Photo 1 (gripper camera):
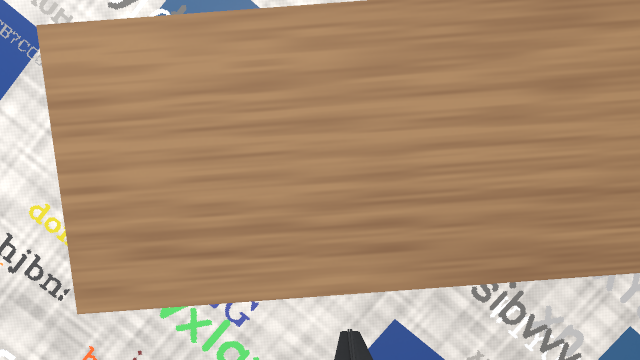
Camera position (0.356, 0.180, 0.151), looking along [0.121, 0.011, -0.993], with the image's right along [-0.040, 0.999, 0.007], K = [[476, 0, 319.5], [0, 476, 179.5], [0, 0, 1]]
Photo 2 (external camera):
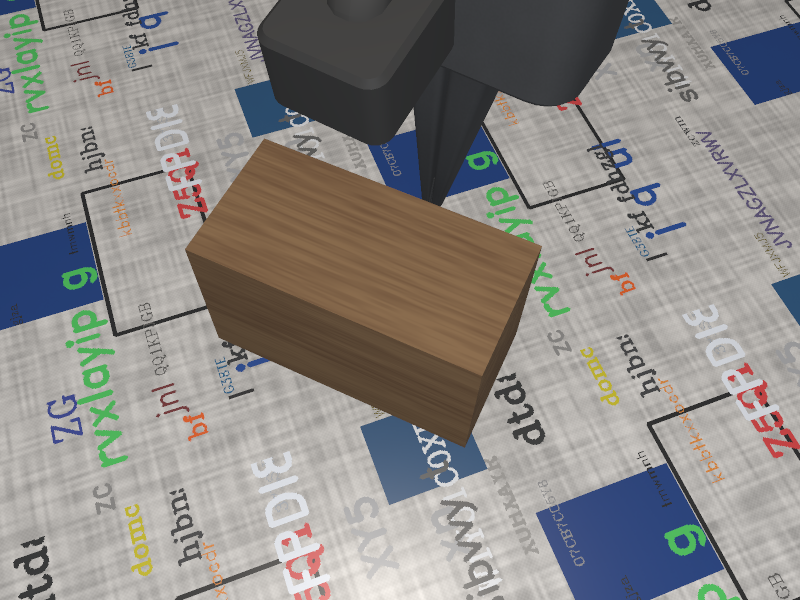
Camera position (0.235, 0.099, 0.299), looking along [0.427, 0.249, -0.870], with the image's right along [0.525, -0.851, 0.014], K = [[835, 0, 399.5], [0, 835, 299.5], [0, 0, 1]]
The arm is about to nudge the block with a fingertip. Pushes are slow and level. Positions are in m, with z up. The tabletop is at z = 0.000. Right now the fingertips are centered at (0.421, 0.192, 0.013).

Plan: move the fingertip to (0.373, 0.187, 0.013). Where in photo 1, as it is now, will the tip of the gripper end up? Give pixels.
(339, 184)

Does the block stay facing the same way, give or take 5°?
Yes

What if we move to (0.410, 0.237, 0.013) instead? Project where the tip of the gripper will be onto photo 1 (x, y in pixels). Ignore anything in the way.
(496, 311)
